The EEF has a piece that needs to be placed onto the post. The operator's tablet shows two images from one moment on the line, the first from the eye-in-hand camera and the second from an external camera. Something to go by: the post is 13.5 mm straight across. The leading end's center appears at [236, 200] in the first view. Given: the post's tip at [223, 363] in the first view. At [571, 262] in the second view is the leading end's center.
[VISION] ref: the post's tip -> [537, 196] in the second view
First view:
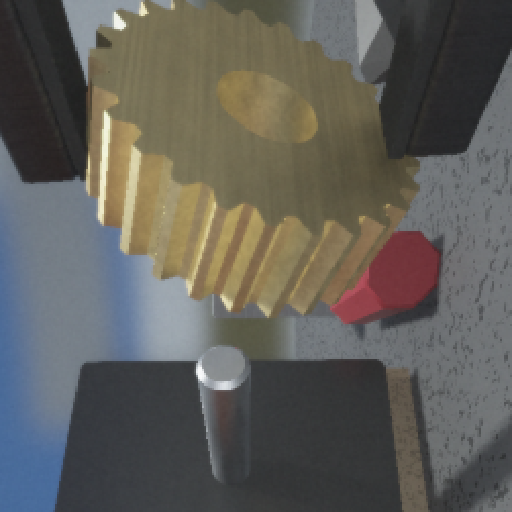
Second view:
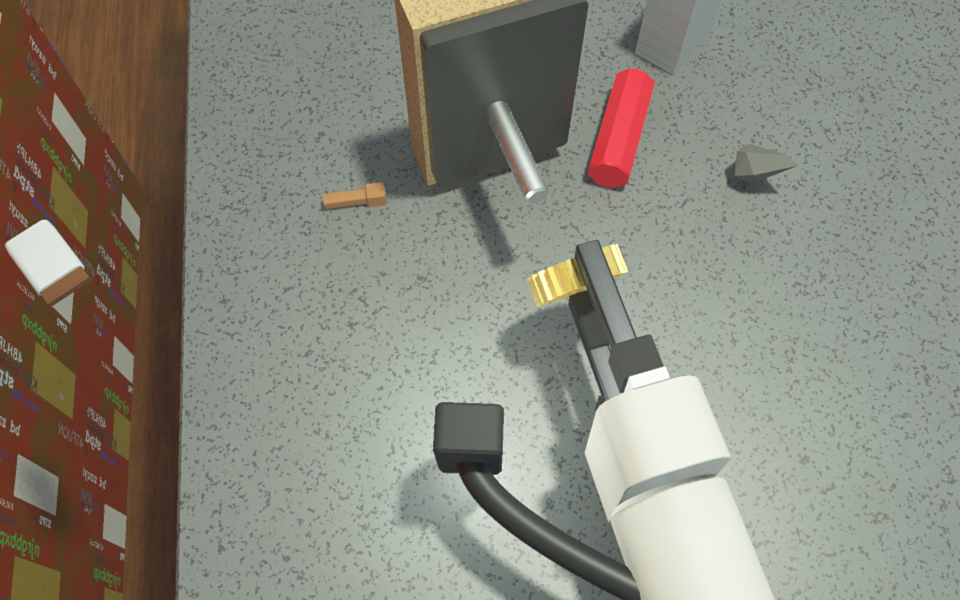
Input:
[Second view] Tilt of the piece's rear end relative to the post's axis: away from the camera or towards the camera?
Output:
Away
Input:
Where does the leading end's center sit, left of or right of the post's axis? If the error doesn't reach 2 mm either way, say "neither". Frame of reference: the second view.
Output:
neither
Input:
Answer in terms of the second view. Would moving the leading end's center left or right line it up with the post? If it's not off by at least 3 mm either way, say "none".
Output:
none
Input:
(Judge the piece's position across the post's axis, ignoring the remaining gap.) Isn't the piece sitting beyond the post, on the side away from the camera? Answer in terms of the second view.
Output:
Yes
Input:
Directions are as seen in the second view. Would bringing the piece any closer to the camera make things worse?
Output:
No
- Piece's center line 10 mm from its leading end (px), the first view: [256, 140]
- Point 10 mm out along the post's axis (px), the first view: [220, 336]
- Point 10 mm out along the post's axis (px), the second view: [545, 212]
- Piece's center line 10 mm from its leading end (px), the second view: [578, 280]
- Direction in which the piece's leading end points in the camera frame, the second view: [-0.35, -0.93, 0.07]
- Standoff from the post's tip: 40.5 mm
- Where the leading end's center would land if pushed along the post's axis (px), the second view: [542, 199]
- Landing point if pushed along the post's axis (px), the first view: [240, 354]
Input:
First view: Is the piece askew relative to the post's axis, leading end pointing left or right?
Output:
Left
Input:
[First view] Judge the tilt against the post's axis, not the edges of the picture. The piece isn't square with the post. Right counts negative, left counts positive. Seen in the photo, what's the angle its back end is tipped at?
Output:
-19.3°
